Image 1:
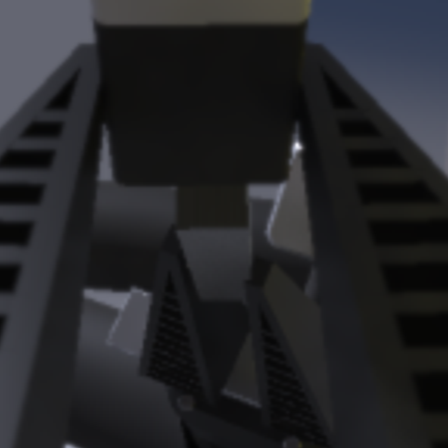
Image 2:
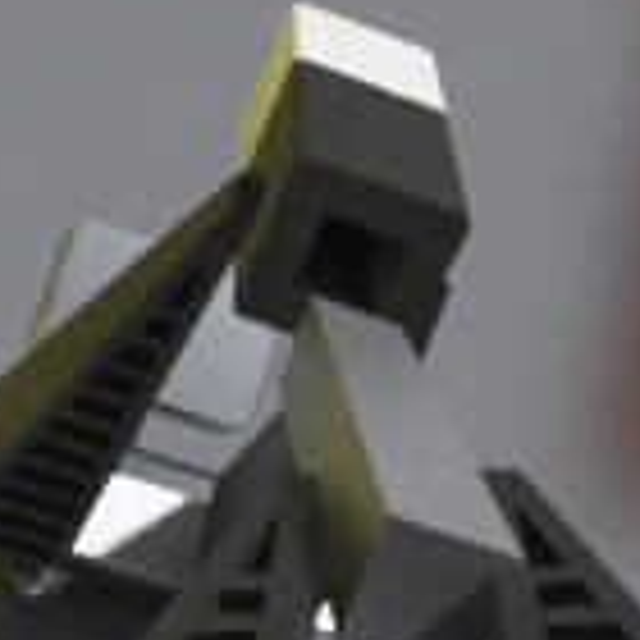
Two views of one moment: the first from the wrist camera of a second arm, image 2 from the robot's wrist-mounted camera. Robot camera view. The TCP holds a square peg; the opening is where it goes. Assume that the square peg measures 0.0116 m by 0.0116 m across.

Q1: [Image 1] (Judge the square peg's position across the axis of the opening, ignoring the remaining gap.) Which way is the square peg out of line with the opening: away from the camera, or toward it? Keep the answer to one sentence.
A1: It is out of line toward the camera.

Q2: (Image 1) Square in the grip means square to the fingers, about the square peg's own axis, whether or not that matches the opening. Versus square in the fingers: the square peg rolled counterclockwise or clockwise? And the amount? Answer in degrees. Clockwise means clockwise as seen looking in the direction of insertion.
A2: Clockwise, 23°

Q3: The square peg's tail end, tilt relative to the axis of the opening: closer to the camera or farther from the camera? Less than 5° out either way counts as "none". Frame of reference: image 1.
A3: Farther

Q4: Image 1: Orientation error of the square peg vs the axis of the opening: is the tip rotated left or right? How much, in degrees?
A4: Left, 3°

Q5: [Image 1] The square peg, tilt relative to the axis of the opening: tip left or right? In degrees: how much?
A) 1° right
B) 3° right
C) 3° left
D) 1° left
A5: C
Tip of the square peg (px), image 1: (212, 194)
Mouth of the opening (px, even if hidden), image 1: (200, 110)
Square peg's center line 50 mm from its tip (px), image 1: (221, 249)
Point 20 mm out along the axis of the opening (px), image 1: (200, 176)
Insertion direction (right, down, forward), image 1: [-0.02, -0.57, -0.82]
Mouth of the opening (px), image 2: (350, 266)
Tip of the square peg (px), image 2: (339, 354)
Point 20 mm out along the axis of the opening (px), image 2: (356, 337)
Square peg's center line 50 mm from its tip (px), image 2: (384, 478)
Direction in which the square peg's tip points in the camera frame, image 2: [-0.08, -0.29, 0.95]
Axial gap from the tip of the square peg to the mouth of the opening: 22.7 mm
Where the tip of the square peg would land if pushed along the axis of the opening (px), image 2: (333, 272)
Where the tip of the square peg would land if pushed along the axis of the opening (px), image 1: (213, 120)

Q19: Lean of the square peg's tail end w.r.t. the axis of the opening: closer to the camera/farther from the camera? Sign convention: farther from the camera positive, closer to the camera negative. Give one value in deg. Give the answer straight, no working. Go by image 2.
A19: -15
